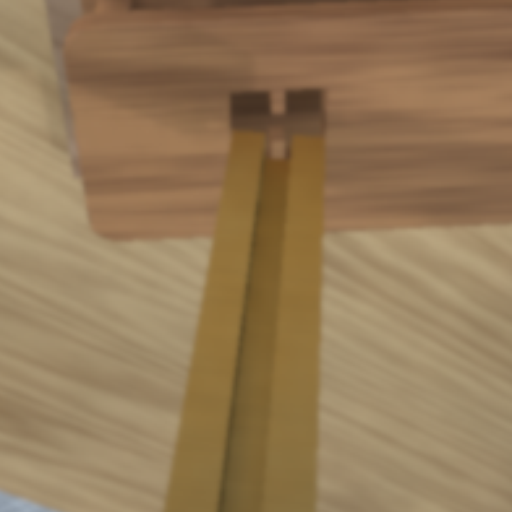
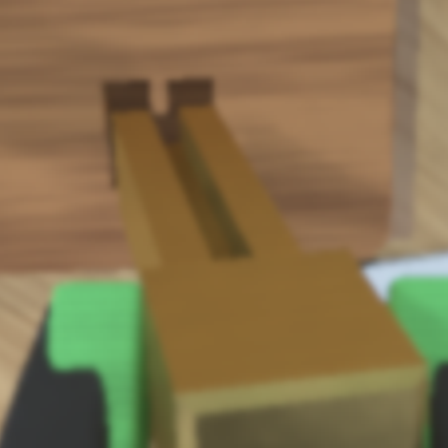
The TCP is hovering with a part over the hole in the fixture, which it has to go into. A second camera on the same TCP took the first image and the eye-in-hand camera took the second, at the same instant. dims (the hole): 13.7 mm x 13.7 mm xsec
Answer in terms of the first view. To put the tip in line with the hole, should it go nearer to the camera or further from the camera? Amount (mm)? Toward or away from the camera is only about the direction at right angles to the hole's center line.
0 mm
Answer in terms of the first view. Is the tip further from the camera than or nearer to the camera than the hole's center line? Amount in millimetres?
0 mm
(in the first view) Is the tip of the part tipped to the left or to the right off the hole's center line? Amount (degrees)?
right, 9.4°
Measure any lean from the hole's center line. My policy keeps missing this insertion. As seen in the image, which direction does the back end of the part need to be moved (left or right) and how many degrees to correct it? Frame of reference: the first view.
Right, 9.4 degrees
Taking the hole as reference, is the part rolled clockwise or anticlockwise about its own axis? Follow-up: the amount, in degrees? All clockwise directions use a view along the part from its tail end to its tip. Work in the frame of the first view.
clockwise, 0.7°
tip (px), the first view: [278, 166]
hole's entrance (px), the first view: [278, 128]
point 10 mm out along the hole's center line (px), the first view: [285, 178]
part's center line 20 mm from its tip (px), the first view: [265, 291]
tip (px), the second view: [166, 157]
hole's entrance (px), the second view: [161, 133]
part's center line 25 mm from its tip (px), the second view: [199, 237]
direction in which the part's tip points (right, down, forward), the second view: [-0.21, -0.46, 0.86]
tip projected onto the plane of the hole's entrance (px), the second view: [168, 136]
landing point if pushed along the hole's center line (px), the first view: [272, 126]
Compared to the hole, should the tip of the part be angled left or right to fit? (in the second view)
Right.
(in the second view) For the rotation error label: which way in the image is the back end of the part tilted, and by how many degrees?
Right, 9.4°
